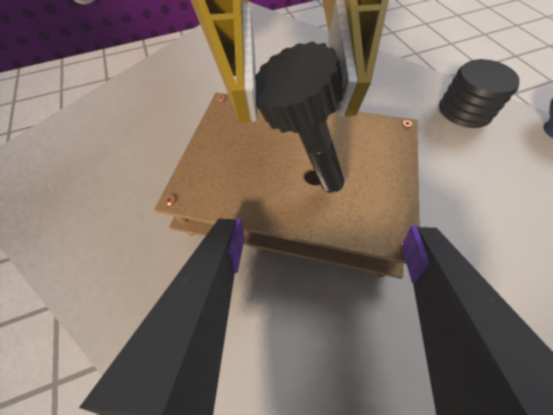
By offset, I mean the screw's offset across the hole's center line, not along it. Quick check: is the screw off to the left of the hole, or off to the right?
It's off to the right.

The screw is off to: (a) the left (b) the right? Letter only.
b

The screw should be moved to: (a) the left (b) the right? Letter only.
a

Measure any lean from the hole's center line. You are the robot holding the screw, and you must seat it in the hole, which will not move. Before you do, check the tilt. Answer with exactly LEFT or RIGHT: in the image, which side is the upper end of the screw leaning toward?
LEFT

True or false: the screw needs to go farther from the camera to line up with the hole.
True

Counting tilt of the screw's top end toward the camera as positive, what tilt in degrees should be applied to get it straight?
-6°

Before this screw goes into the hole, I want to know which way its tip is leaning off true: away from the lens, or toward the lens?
Away from the lens
